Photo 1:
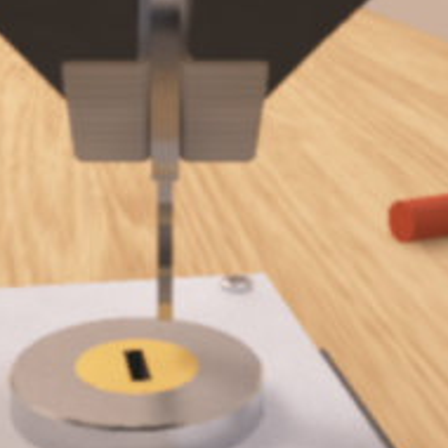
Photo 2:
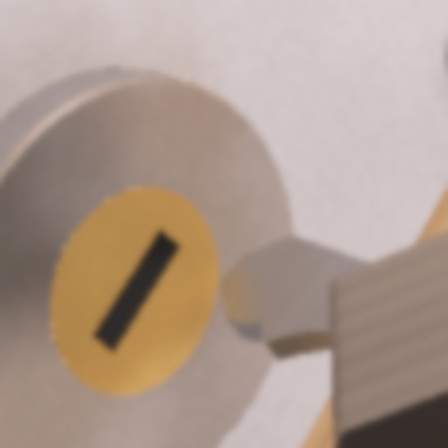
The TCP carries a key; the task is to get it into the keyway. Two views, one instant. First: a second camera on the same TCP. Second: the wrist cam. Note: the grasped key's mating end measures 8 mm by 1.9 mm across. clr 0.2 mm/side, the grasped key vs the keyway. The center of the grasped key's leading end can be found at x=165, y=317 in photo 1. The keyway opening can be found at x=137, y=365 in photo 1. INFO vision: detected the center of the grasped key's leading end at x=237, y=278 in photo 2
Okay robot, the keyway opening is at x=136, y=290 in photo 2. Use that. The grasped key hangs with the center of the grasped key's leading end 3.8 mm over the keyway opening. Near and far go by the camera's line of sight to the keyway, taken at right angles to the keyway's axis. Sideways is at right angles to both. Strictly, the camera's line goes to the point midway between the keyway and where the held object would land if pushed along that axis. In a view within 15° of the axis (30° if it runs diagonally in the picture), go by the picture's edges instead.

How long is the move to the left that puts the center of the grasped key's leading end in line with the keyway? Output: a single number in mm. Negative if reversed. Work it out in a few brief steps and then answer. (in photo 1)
Leading end at x=165, y=317, keyway at x=137, y=365
Gap along the axis ≈ 3.8 mm
Pushed straight in, it lands at x=165, y=346
Its miss has a component of 28.0 px to the right
Scale that way ≈ 8.6 px/mm
Offset = 28.0 / 8.6 = 3.3 mm
So: 3.3
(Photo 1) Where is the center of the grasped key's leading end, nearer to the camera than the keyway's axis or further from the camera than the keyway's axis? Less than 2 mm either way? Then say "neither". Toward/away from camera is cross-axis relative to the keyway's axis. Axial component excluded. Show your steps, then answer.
Photo 1: leading end at x=165, y=317, keyway at x=137, y=365
Photo 2: leading end at x=237, y=278, keyway at x=136, y=290
Let g be the gap along the axis, d the offset away from photo 1's camera, and s the offset to the right in photo 1
s ≈ 3.3 mm
In photo 1 it looks 5.5 mm out along the axis: 0.9 g + 0.43 d - 0.01 s = 5.5
In photo 2 it looks -3.4 mm across the axis (down is positive): -0.93 d + 0.37 s = -3.4
Solving: g = 3.8 mm, d = 5.0 mm
So: Further
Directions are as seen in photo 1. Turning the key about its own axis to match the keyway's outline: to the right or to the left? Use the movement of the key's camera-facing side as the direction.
Right
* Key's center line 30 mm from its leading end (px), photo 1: x=165, y=64
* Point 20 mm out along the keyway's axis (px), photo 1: x=135, y=197
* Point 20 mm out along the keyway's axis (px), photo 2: x=322, y=372
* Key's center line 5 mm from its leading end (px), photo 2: x=282, y=296
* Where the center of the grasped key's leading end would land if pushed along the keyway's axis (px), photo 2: x=205, y=265
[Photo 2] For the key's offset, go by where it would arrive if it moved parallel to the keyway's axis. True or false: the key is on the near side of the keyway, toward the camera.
False
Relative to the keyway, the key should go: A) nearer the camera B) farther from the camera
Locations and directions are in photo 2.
A
